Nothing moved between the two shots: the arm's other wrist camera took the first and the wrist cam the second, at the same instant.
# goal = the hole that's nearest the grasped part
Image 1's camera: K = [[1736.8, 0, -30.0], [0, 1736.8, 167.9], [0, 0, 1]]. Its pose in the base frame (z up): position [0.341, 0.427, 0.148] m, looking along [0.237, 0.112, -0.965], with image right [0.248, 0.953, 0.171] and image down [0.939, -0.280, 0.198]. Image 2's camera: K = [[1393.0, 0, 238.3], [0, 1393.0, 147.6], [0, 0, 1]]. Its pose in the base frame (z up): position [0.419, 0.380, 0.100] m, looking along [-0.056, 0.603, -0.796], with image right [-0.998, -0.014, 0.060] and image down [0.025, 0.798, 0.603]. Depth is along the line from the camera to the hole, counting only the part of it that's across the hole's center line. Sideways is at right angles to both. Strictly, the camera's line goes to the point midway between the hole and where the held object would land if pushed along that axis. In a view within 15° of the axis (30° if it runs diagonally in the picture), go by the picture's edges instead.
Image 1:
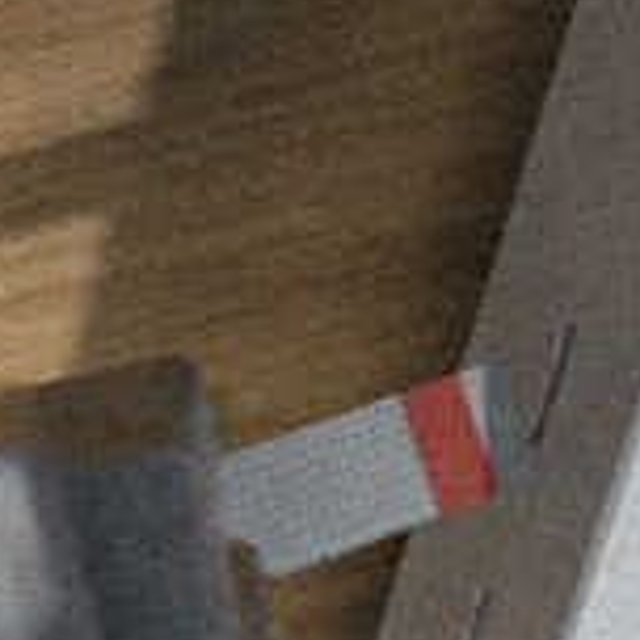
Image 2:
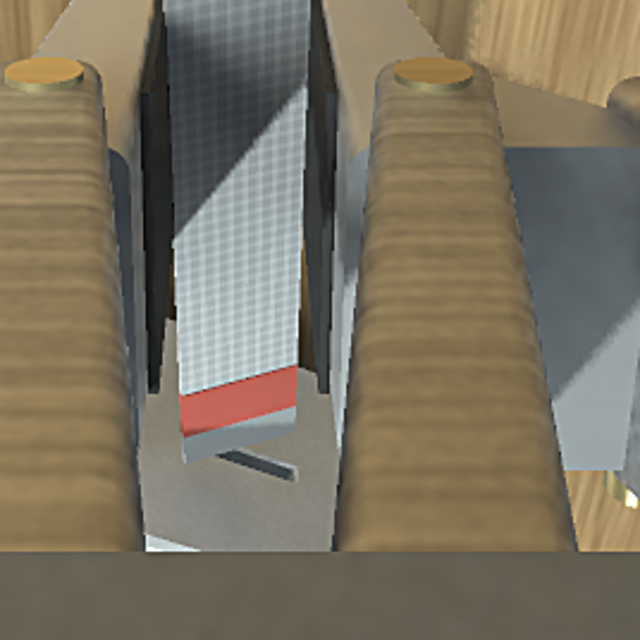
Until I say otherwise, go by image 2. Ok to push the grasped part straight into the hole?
No. Swing the grasped part's back end 23° to the right and 20° away from the viewer, pivoting on its tip. Roll it 17° clockwise, as seen from its back end. Shift the grasped part 1.3 mm to the right and 4.1 mm away from the viewer. Then guide it straight in.
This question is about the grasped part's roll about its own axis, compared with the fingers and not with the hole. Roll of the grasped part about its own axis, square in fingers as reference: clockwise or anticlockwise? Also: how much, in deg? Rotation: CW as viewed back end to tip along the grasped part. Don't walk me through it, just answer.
20° anticlockwise
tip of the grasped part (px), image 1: (515, 418)
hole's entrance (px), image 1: (551, 383)
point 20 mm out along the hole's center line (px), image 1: (357, 341)
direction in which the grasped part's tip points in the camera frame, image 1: [0.94, -0.31, 0.16]
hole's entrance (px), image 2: (245, 457)
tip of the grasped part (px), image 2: (238, 444)
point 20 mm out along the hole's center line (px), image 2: (350, 332)
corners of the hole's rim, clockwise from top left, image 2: (192, 433), (295, 468), (296, 481), (192, 446)
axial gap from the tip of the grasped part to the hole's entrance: 4.1 mm
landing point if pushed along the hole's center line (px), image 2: (218, 469)
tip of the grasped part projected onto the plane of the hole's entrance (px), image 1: (555, 426)
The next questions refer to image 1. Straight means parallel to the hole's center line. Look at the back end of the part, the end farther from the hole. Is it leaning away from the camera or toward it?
Away
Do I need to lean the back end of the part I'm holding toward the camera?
Yes.
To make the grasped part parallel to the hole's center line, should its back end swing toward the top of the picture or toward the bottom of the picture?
up
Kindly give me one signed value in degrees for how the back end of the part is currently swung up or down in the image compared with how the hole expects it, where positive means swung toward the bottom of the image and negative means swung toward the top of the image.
+30°
